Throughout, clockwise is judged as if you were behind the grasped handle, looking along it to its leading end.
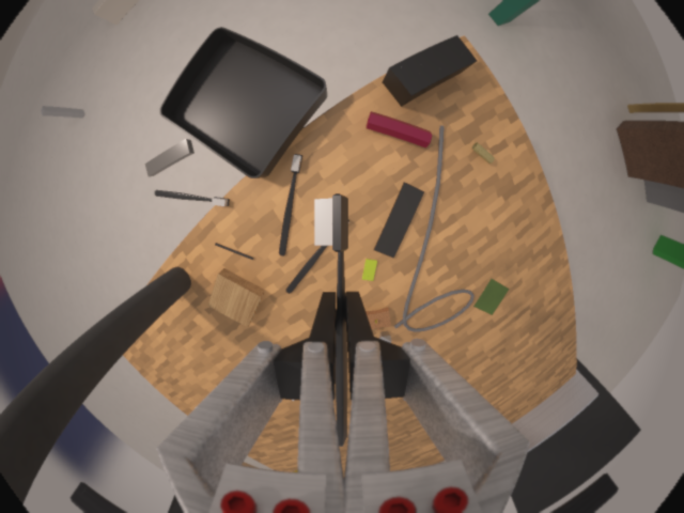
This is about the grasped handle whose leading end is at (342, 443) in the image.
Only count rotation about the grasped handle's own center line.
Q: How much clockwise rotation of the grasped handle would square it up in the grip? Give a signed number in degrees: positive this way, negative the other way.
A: -19
